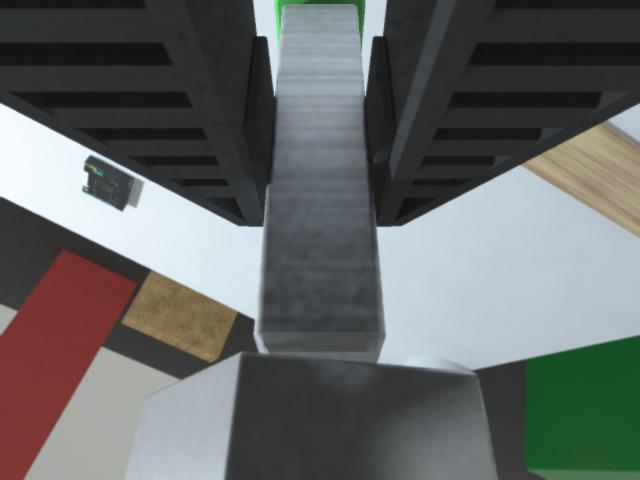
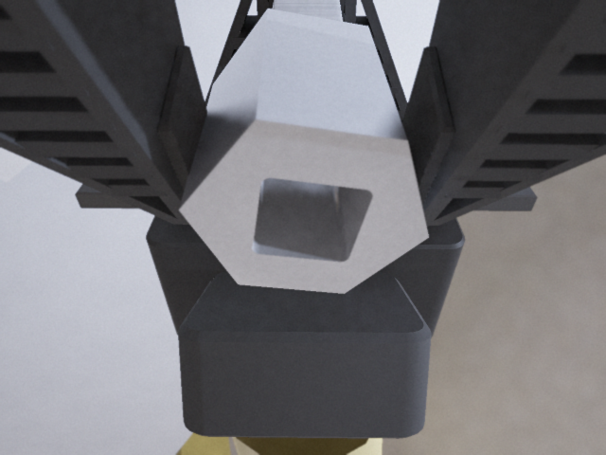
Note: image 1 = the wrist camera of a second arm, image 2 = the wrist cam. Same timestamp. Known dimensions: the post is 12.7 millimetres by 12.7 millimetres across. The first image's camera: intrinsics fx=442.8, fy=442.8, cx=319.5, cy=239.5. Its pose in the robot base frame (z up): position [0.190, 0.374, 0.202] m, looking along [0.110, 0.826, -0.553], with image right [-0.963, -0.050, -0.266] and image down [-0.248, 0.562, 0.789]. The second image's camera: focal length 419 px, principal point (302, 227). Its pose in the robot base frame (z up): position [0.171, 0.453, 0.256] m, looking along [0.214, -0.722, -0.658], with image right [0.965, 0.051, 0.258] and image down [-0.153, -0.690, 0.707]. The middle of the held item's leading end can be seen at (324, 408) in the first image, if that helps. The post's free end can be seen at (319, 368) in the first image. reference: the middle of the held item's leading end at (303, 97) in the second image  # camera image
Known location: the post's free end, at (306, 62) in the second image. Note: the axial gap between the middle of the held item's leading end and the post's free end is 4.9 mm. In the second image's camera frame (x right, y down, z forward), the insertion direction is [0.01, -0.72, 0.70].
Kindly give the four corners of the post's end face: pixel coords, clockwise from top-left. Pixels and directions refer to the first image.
(264, 350), (375, 350), (366, 383), (273, 383)
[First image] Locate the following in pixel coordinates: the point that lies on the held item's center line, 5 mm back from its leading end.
(323, 469)
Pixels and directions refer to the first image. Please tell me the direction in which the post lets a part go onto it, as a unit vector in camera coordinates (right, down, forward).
[0.00, -0.83, 0.56]
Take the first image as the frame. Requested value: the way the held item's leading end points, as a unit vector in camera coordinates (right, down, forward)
[0.03, -0.83, 0.55]
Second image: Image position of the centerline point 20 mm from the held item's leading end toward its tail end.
(306, 166)
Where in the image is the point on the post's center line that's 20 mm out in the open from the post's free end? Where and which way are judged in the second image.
(305, 123)
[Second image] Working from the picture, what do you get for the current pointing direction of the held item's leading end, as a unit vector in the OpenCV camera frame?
[-0.02, -0.71, 0.70]
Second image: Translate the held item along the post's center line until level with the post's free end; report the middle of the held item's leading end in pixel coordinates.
(303, 84)
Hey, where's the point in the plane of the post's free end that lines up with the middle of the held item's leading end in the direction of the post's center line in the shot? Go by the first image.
(324, 355)
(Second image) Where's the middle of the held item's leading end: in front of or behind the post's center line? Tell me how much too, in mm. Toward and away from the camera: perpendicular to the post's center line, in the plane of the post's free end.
4 mm behind
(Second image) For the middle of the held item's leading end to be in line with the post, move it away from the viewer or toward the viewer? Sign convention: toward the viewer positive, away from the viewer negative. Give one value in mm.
4
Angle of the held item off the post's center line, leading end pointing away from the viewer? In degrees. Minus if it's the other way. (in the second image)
0
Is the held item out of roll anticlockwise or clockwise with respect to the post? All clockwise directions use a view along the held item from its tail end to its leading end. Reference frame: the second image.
Clockwise
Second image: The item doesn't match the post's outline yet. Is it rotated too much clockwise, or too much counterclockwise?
It's rotated too much clockwise.
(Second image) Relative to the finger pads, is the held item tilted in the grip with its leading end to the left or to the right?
Left
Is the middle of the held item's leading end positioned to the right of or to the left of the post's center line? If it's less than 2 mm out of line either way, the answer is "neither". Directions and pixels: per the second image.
neither
